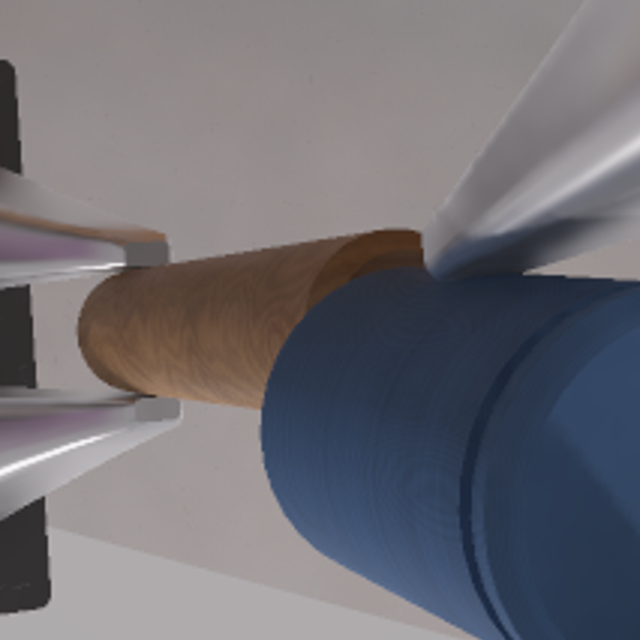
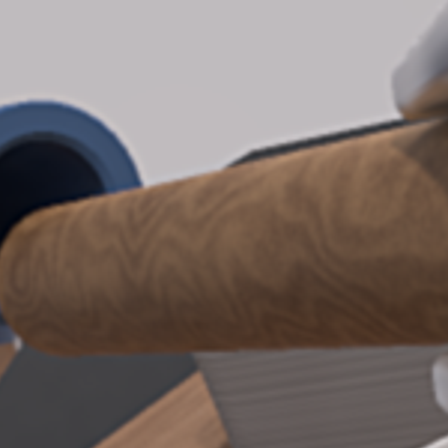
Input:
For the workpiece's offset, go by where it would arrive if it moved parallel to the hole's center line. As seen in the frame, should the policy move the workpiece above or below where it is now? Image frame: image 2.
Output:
Above
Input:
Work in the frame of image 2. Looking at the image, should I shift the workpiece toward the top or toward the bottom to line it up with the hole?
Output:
Shift it toward the top of the image.
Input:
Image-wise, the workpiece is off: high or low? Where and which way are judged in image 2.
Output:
Low
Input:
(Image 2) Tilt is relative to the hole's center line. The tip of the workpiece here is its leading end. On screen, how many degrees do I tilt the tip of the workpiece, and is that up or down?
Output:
4°, up
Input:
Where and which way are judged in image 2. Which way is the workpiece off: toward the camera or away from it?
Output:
Away from the camera, 1.3 mm.
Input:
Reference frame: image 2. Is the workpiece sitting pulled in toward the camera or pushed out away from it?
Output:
Pushed out away from the camera, 1.3 mm.
